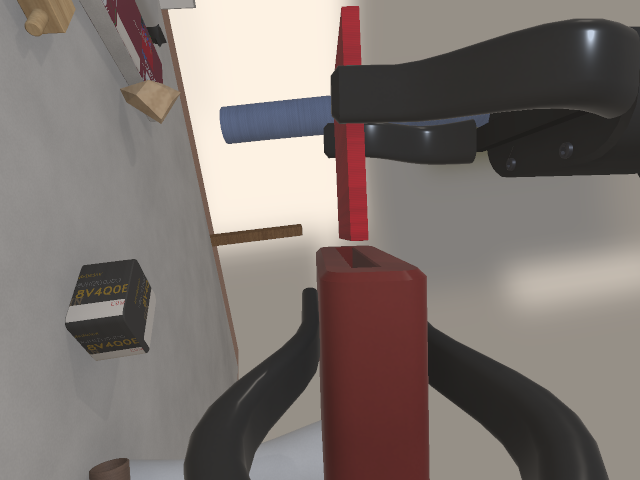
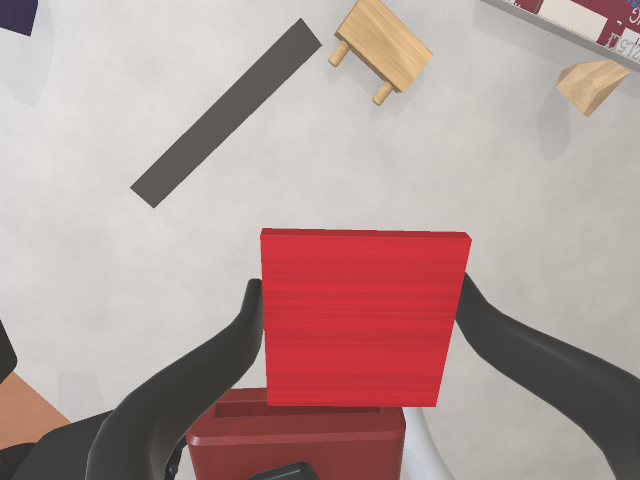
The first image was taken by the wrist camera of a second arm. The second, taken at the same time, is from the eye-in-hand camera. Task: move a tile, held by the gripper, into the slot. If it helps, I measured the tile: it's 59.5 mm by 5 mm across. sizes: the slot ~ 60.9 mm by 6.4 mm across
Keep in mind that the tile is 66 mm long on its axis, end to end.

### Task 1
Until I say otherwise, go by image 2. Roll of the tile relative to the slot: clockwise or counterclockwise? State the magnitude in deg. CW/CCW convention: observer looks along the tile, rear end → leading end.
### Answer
clockwise, 1°

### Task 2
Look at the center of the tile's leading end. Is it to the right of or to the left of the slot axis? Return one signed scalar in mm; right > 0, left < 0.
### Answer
18.8

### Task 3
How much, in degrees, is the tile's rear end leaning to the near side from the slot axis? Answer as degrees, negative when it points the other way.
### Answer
-1

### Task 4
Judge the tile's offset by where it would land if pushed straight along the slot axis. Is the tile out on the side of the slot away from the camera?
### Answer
No

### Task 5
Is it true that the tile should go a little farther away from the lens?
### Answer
Yes

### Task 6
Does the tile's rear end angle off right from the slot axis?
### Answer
yes

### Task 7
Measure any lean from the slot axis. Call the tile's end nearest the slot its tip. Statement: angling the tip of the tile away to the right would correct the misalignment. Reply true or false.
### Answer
true

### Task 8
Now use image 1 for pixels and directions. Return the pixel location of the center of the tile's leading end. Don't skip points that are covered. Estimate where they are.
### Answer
[350, 239]

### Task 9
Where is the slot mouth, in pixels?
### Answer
[352, 254]

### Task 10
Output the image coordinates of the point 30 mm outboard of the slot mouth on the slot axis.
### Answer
[349, 157]

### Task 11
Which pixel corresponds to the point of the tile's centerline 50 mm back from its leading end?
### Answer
[344, 100]

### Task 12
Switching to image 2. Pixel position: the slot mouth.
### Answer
[299, 406]

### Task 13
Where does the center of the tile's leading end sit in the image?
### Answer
[351, 401]

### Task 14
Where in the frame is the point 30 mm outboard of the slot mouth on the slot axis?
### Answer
[296, 342]

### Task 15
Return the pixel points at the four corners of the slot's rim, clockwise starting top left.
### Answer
[218, 402], [381, 396], [384, 411], [214, 416]

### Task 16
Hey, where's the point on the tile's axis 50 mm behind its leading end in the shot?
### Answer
[361, 281]

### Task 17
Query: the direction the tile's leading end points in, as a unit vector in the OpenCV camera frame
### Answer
[-0.03, 0.90, 0.43]

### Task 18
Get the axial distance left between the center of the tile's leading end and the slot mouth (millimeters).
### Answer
3.7 mm

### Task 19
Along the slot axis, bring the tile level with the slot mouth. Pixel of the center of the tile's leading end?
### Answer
[351, 408]

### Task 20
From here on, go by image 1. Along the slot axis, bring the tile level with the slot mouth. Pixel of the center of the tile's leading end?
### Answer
[350, 249]
